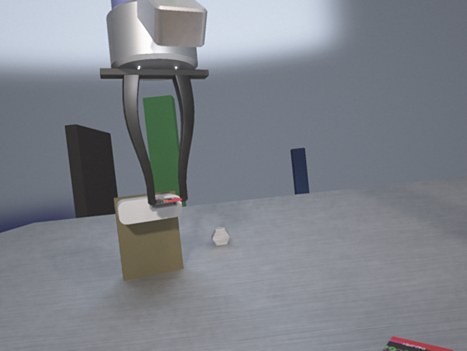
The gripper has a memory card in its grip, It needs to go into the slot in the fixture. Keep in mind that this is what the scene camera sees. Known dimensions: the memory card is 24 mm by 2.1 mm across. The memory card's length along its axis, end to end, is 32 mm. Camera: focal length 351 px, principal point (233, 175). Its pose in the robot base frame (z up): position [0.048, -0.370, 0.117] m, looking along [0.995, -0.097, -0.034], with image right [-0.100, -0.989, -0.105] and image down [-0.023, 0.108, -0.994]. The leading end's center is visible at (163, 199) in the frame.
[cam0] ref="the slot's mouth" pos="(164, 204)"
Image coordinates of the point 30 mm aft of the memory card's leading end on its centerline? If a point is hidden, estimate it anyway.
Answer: (169, 200)
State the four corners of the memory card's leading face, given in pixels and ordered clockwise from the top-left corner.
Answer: (151, 199), (175, 197), (175, 199), (152, 201)
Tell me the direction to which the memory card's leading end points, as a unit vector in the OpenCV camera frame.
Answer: [-0.35, 0.02, 0.94]
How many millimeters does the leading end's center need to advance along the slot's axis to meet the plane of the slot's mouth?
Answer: Hard to tell when looking along the axis: probably 0 to 31 mm. A look from the side would settle it.
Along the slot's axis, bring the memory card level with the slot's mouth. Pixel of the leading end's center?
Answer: (163, 199)
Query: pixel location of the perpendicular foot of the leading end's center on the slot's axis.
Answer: (164, 205)
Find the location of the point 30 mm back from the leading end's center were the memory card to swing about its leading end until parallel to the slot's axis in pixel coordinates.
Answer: (169, 201)
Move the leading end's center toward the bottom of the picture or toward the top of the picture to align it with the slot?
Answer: down
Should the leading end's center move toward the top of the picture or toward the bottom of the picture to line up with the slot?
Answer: down
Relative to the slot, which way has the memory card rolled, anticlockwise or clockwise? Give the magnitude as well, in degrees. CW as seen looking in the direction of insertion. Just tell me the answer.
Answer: clockwise, 1 degree
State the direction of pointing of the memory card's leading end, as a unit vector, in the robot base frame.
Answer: [0.97, 0.26, -0.01]
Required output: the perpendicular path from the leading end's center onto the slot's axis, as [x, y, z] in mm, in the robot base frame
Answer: [0.0, -0.1, -5.7]
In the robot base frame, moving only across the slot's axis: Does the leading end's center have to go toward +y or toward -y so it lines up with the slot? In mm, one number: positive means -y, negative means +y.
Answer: 0.1
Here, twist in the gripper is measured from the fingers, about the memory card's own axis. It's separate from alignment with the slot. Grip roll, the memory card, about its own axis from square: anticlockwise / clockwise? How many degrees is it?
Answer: 0 degrees
